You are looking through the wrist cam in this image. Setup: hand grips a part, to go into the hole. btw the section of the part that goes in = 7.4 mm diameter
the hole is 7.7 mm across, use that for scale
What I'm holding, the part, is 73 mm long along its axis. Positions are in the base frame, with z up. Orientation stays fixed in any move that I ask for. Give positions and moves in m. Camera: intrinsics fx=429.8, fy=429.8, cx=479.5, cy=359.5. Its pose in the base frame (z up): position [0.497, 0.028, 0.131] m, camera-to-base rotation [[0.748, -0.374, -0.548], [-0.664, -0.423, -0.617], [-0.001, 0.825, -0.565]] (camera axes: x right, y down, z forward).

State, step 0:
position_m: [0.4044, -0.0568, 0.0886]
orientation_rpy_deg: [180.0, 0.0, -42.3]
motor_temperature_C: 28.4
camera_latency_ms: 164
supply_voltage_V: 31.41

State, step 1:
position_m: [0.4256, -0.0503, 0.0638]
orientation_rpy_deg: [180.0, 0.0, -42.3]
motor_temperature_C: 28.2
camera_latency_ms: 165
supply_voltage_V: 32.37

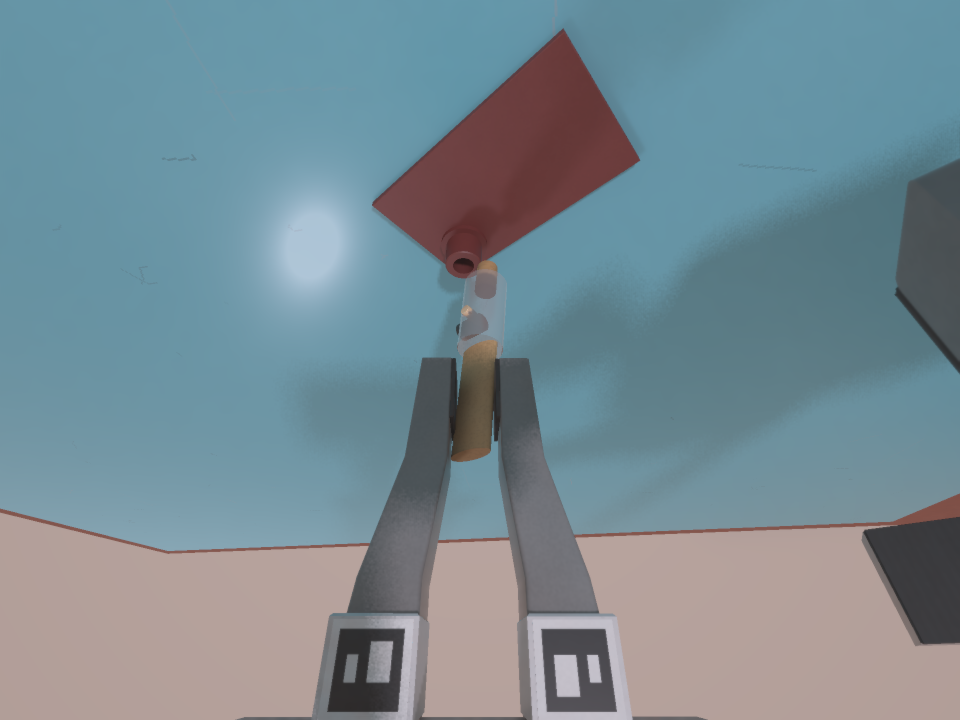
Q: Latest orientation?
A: [180.0, 0.0, -42.3]
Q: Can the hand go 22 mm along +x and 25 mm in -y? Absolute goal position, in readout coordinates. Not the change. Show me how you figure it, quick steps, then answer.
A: Now at [0.4256, -0.0503, 0.0638]
Move by [0.0220, -0.0250, 0.0000]
x: 0.4256 + 0.0220 = 0.4476
y: -0.0503 - 0.0250 = -0.0753
z: 0.0638 + 0.0000 = 0.0638
Final answer: [0.4476, -0.0753, 0.0638]
